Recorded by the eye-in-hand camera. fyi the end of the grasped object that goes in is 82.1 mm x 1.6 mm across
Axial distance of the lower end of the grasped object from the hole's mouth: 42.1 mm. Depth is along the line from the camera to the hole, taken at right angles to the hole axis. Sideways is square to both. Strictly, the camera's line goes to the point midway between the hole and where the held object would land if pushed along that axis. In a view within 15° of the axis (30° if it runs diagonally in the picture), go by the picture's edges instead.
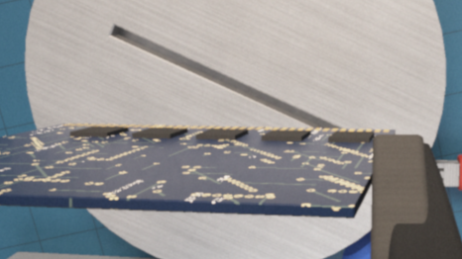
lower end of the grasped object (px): (225, 129)
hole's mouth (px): (236, 87)
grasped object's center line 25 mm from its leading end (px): (176, 149)
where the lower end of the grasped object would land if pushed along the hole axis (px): (262, 102)

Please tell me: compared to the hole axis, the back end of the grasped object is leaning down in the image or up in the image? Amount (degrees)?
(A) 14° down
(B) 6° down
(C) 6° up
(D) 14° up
C

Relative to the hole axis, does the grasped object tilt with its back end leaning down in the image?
no

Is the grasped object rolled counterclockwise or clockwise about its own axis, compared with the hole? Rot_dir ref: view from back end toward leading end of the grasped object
counterclockwise

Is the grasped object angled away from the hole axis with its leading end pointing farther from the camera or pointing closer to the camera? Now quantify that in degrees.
4° closer

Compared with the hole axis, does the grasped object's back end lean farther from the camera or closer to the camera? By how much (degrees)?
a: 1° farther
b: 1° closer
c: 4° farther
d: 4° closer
c

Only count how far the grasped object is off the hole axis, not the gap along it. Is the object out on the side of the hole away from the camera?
No

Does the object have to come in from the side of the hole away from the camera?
No
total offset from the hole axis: 0.0093 m
